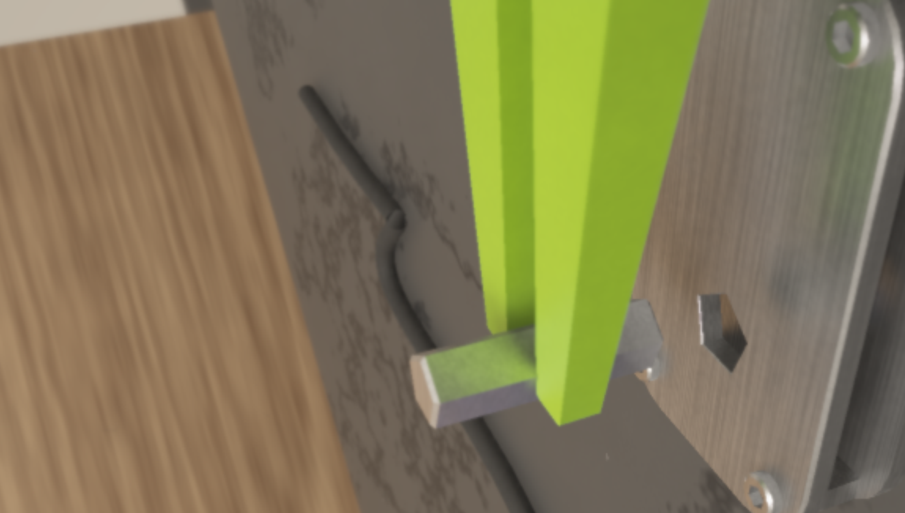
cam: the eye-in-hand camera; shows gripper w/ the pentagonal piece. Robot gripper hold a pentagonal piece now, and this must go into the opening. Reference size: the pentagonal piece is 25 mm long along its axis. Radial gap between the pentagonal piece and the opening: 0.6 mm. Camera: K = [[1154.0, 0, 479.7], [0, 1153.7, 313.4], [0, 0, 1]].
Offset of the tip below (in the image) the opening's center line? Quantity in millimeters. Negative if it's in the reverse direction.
-2.3
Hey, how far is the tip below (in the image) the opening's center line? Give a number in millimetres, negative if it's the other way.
-2.3
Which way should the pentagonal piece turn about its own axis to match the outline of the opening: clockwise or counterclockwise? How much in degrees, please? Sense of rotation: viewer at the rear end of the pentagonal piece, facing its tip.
1° counterclockwise
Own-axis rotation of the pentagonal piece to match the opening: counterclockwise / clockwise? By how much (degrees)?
1° counterclockwise
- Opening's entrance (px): [720, 330]
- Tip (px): [647, 329]
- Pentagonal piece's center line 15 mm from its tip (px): [516, 364]
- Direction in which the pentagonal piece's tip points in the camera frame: [0.93, -0.23, 0.30]
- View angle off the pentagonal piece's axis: 65°
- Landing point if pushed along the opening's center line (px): [713, 309]
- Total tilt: 2°
